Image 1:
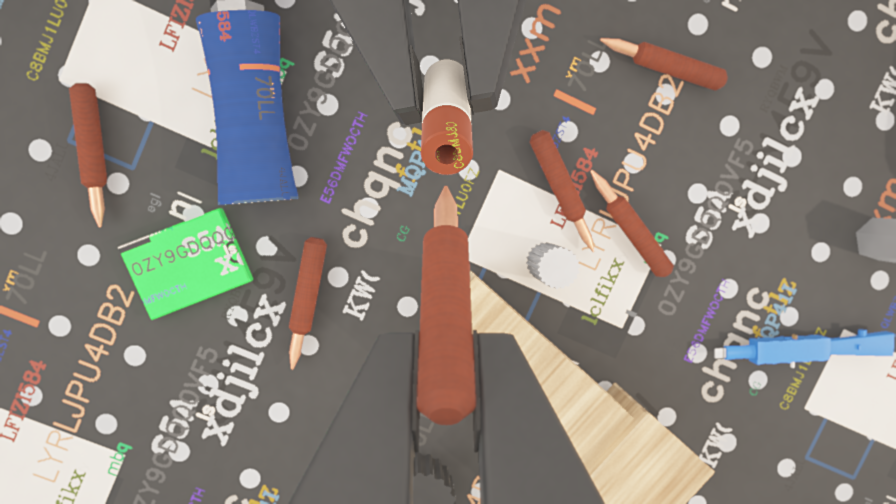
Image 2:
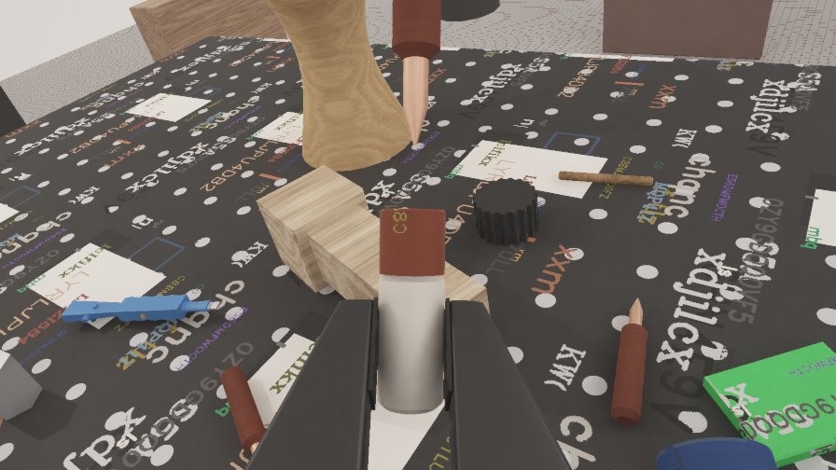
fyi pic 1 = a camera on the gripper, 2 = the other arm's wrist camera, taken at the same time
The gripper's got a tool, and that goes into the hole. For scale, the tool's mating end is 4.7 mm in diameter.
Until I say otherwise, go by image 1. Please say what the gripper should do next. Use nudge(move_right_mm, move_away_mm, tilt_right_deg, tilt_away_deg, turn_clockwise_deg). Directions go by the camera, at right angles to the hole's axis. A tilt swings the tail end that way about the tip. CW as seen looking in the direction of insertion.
nudge(0.2, -0.1, 0, 0, 0)
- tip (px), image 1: (445, 187)
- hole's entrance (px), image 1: (446, 154)
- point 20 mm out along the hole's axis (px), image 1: (447, 209)
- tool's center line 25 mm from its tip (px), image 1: (446, 268)
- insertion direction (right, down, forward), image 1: [0.00, -0.69, 0.72]
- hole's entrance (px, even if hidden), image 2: (412, 209)
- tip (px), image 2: (414, 144)
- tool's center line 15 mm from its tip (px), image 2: (416, 63)
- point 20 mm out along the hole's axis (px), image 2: (414, 102)
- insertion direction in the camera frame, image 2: [-0.01, 1.00, 0.01]
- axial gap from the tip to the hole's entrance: 1.2 cm
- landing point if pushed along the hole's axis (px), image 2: (414, 209)
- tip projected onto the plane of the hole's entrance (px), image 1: (445, 154)
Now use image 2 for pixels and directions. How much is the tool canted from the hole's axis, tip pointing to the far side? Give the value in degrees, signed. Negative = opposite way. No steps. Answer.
0.0
